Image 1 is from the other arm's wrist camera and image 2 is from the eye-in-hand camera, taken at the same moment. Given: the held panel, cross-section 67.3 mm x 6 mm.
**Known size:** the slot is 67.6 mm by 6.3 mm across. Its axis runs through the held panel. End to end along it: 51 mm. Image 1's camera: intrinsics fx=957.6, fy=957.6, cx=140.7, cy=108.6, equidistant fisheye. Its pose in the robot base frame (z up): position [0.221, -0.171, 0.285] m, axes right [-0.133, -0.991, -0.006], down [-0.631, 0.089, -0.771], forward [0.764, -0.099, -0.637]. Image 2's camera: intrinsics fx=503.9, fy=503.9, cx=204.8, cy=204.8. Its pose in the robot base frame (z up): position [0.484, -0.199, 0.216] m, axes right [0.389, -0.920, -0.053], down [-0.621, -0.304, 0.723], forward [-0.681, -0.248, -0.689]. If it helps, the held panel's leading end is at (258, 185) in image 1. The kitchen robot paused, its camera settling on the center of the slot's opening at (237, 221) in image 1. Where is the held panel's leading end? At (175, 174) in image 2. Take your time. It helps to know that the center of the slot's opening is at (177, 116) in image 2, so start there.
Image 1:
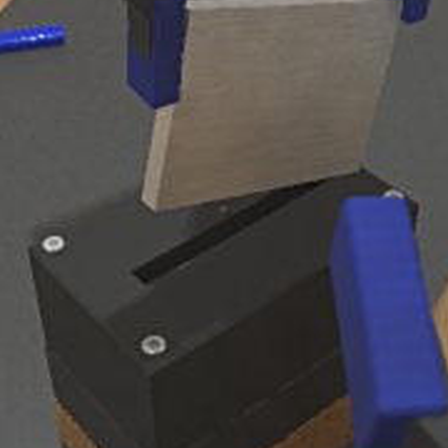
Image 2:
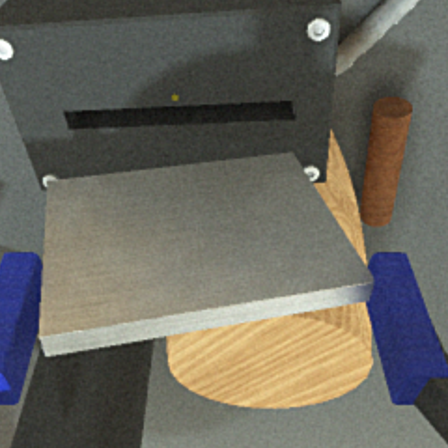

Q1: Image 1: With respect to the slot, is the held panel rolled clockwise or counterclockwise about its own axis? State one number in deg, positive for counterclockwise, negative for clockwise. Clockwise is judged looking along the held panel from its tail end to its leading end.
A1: -5.2
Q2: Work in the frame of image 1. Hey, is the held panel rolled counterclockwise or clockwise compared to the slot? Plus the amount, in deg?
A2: 5.2° clockwise
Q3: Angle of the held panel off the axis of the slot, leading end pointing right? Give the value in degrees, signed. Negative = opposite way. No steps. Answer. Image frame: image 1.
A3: -10.9
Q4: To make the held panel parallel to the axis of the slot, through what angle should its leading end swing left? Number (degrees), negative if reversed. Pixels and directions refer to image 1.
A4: -10.9
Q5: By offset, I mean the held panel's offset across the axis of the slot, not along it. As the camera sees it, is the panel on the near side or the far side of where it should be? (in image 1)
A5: the near side
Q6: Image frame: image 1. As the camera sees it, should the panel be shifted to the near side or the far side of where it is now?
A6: the far side
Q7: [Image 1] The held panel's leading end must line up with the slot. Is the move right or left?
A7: Left
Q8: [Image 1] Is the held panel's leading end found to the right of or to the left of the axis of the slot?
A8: Right
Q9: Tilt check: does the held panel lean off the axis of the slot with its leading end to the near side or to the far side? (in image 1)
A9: Near side
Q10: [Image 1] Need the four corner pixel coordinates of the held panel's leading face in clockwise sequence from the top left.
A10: (141, 199), (344, 161), (358, 172), (154, 212)
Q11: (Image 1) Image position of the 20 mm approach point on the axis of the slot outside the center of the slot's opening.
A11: (238, 165)
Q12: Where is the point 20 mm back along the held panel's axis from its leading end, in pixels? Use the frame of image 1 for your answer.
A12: (274, 115)
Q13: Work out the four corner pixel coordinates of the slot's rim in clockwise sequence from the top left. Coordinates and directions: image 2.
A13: (63, 112), (294, 101), (294, 120), (68, 130)
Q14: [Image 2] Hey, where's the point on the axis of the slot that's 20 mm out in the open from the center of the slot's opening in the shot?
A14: (169, 155)
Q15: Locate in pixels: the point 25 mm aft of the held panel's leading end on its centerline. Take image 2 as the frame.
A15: (192, 233)
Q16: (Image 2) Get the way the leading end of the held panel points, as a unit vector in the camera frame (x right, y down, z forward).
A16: [-0.21, -0.61, 0.77]
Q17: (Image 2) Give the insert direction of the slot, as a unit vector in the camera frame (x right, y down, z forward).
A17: [0.06, -0.65, 0.75]
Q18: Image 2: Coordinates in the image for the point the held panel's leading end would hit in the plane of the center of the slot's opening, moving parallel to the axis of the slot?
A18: (181, 138)
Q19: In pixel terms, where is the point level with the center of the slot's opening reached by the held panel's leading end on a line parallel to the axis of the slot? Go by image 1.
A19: (257, 236)
